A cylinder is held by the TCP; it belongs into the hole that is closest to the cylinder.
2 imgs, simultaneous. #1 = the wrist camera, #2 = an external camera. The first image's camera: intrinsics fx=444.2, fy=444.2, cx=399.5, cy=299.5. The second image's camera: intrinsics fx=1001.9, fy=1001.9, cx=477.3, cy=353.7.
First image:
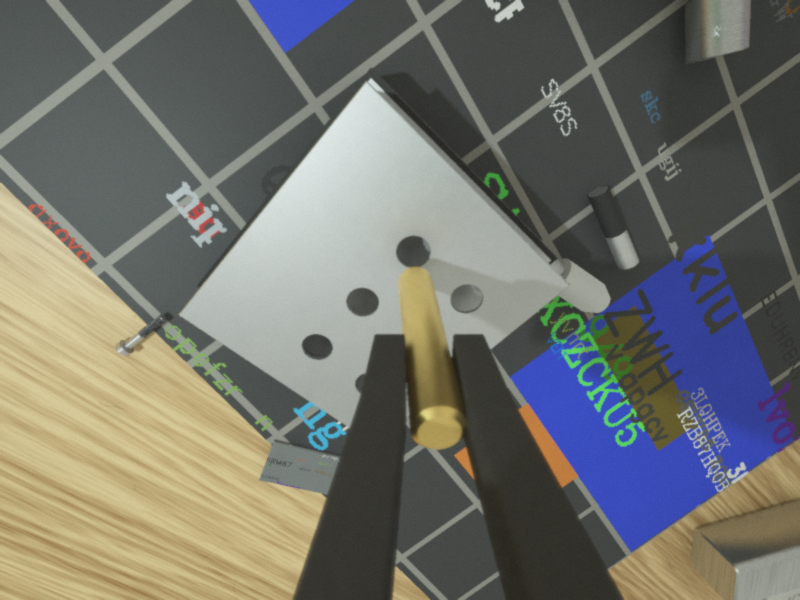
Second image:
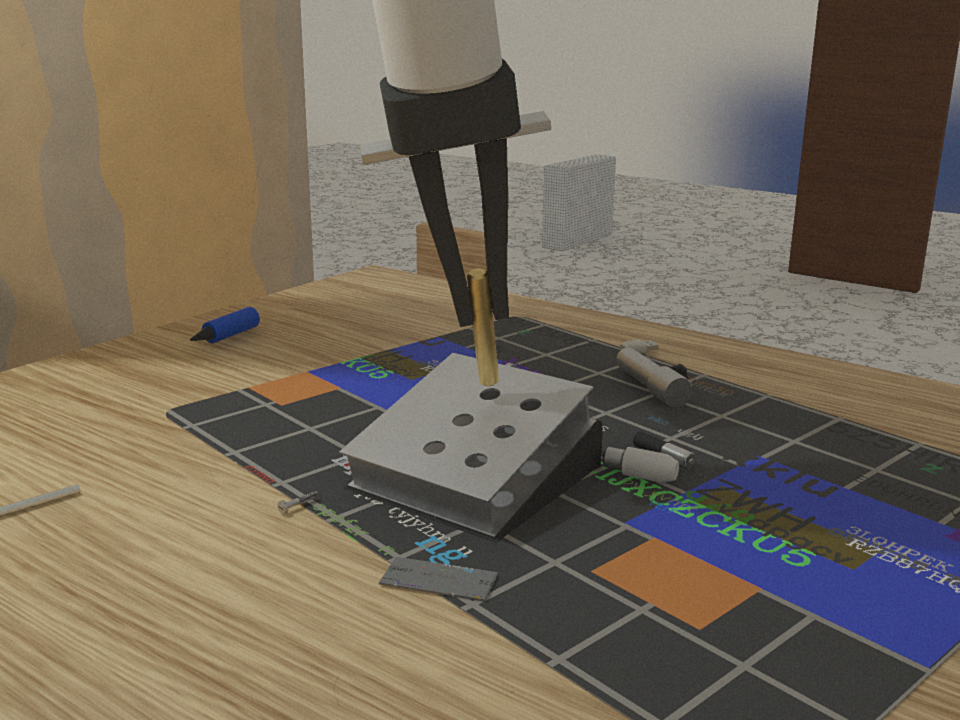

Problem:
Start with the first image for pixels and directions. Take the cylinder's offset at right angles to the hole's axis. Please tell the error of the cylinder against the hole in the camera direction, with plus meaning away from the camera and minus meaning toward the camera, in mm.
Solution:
+6.0 mm
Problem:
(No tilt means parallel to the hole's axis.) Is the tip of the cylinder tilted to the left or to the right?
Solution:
The tip is tilted to the left.
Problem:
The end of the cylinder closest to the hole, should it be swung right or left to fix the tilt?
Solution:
It should be swung right.
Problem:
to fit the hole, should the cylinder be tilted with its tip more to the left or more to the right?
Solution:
right
